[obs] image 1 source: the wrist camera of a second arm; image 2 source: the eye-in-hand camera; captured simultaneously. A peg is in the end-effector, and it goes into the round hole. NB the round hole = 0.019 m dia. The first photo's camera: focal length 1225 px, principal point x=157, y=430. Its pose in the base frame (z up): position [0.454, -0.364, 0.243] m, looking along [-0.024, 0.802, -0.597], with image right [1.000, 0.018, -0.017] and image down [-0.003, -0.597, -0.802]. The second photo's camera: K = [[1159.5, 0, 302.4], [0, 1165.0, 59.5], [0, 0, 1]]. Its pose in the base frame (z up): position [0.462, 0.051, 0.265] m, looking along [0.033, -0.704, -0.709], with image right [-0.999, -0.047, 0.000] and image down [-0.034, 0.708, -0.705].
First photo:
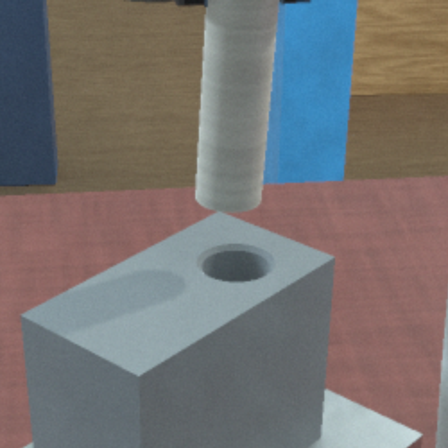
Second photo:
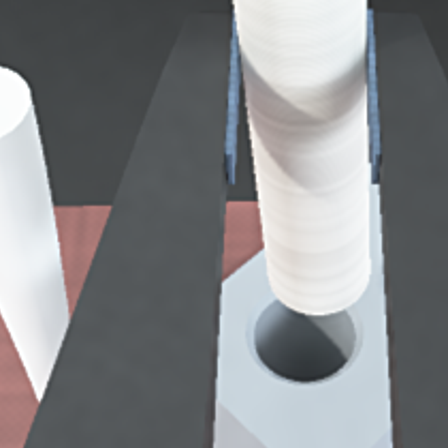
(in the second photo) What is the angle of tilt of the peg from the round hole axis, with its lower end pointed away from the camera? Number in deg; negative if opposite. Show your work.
If it were straight, the peg would be seen about 35° from end-on
It's seen about 34° from end-on
Its back end leans 35 - 34 = 1° closer to the camera, so its lower end points farther from the camera
=> +1

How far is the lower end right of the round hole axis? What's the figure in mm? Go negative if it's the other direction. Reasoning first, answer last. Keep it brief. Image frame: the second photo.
Lower end at x=318, y=270, round hole at x=304, y=331
Gap along the axis ≈ 19.5 mm
Pushed straight in, it lands at x=317, y=331
Its miss has a component of 13.2 px right
Scale that way ≈ 5.41 px/mm
Offset = 13.2 / 5.41 = 2.4 mm
=> +2.4
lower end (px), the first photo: x=228, y=198
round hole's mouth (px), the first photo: x=235, y=262
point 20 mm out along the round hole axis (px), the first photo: x=237, y=196
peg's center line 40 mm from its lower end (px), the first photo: x=239, y=49
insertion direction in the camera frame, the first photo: [0.02, 0.80, 0.60]
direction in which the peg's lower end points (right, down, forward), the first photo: [-0.03, 0.81, 0.59]
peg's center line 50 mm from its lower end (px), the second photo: x=304, y=68
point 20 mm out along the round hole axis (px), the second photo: x=304, y=268
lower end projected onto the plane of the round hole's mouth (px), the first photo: x=227, y=262

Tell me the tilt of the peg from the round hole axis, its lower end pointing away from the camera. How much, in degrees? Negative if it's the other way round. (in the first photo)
-1
